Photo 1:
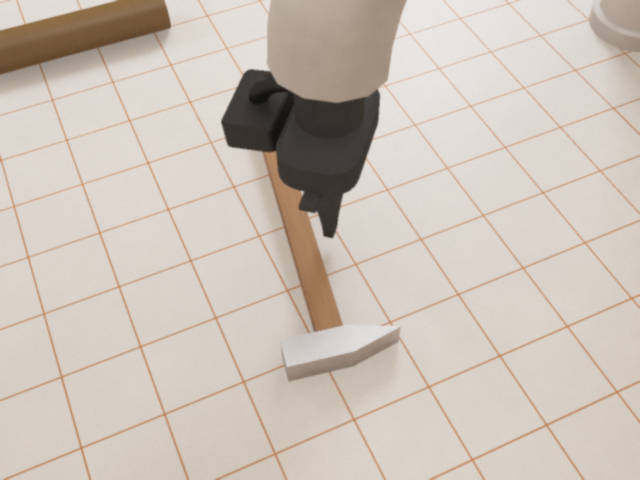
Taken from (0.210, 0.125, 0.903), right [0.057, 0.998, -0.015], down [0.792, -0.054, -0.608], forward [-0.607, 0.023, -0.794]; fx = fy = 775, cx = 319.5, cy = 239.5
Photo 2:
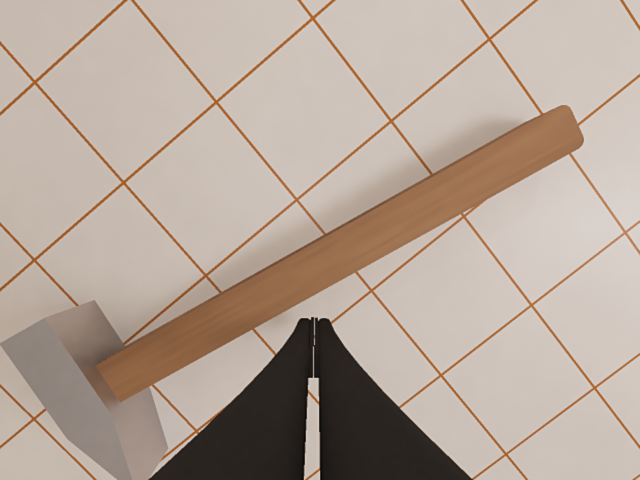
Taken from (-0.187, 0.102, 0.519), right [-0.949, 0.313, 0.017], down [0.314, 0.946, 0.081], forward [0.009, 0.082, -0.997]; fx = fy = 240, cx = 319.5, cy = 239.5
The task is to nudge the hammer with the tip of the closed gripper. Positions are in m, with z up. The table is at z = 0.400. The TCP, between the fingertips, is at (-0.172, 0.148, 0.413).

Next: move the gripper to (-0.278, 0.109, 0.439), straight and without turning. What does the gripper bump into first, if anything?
Nothing
